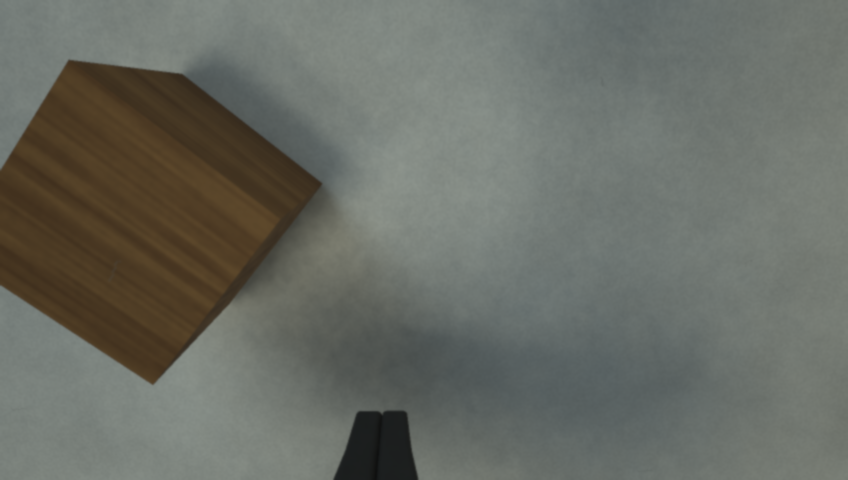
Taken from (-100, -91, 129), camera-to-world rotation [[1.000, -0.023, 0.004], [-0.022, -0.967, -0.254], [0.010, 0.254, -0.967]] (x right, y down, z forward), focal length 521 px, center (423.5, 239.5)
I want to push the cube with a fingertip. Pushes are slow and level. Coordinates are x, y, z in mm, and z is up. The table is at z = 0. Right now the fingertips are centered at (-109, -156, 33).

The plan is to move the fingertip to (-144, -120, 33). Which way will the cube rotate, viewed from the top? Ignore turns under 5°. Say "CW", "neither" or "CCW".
neither

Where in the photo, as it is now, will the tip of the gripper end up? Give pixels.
(188, 266)

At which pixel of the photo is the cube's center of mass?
(169, 211)

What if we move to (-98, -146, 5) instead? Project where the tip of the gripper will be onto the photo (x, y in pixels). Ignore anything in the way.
(431, 326)

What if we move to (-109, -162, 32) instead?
(384, 449)
